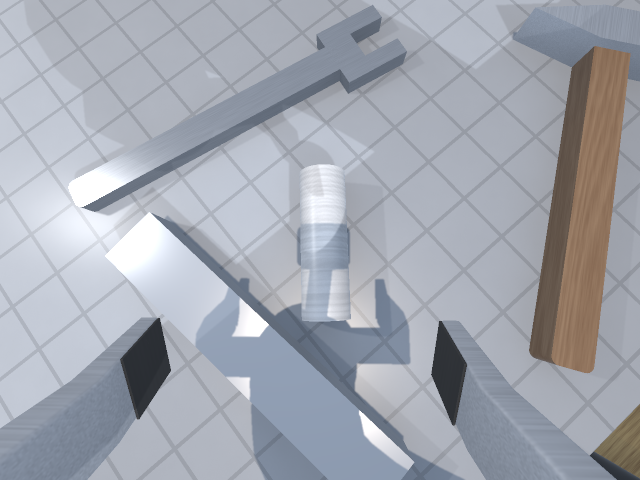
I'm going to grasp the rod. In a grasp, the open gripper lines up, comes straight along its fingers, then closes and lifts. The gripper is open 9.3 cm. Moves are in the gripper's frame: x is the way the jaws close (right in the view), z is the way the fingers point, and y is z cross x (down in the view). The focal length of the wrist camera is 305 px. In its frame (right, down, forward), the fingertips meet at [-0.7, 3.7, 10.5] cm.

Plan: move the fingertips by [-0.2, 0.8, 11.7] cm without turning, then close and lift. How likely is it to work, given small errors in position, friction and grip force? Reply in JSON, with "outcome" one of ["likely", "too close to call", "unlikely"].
{"outcome": "likely"}

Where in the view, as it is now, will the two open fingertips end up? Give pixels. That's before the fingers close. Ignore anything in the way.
[246, 246] and [376, 247]

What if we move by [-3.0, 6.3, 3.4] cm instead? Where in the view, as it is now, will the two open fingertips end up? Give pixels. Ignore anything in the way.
[162, 399] and [339, 402]

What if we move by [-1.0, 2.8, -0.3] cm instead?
[148, 413] and [400, 417]
